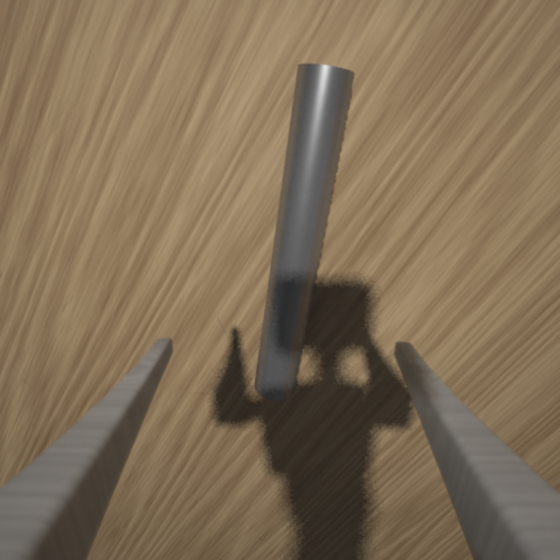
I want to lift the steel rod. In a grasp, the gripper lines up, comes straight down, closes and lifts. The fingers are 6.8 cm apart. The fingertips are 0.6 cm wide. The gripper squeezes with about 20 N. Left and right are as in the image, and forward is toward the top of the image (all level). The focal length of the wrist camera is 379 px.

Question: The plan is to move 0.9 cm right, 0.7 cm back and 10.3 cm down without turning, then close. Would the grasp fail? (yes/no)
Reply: no

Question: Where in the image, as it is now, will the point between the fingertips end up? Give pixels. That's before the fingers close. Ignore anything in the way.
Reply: (301, 255)
